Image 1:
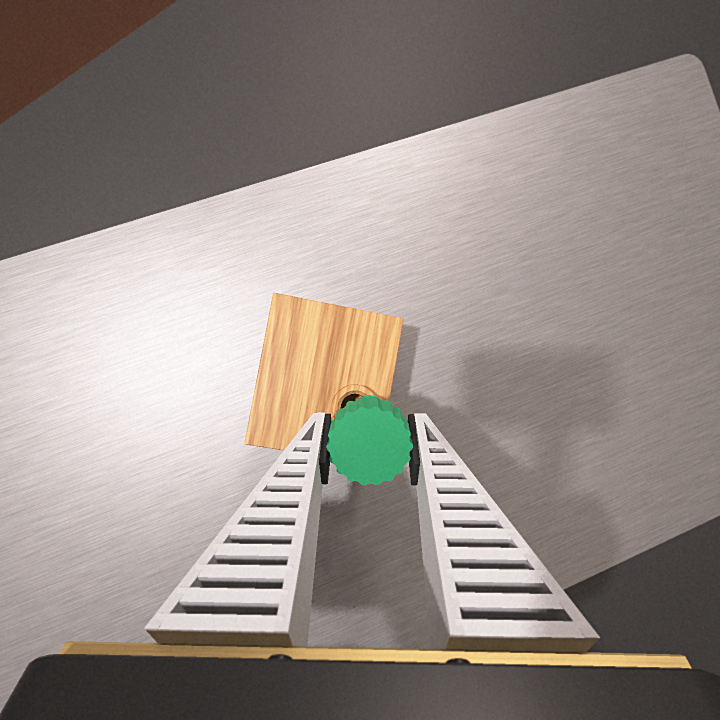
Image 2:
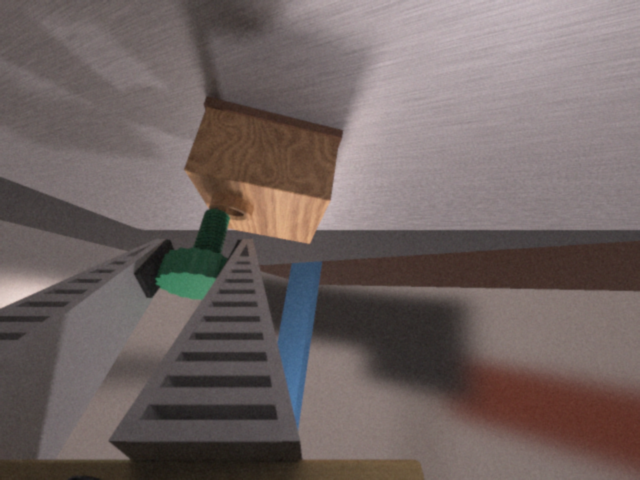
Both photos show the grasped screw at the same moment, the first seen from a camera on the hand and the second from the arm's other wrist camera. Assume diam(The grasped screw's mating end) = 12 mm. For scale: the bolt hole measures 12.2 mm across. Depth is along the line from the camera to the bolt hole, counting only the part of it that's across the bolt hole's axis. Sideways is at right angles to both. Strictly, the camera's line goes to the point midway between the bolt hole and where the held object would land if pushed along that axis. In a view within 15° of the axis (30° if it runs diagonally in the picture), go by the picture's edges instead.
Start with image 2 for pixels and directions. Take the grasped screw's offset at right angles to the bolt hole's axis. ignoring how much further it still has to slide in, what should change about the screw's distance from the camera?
make it closer
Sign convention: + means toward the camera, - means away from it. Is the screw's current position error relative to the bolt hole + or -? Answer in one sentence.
The error is -.
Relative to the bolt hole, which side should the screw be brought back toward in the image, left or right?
Right
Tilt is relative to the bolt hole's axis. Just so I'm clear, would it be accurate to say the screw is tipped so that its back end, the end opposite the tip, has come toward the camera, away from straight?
Yes
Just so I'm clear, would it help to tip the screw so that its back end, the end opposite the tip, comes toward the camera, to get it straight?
No
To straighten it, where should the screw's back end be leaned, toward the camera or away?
It should be leaned away from the camera.
